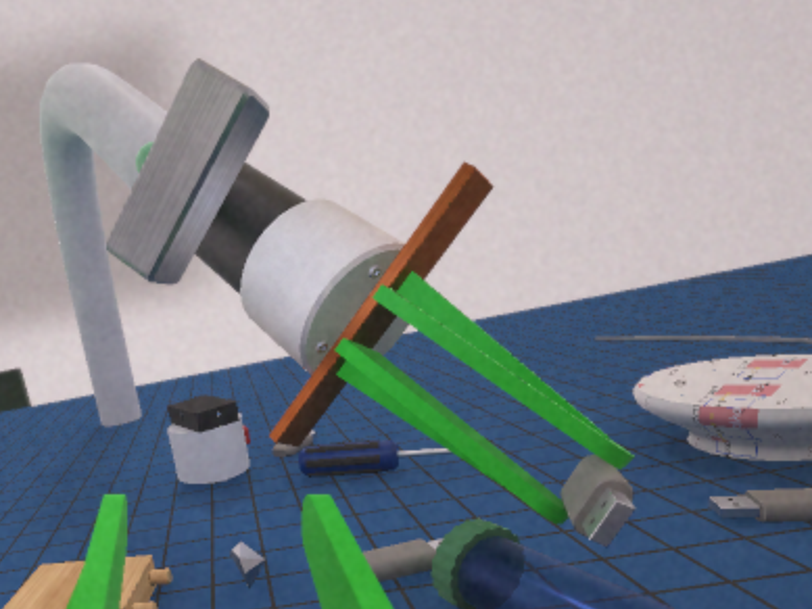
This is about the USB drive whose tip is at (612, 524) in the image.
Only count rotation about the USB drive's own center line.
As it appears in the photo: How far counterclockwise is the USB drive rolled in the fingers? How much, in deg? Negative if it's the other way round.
+12

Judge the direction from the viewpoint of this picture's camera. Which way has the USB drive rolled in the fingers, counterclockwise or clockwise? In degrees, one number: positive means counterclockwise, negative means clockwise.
+12

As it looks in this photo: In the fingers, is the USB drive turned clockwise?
No
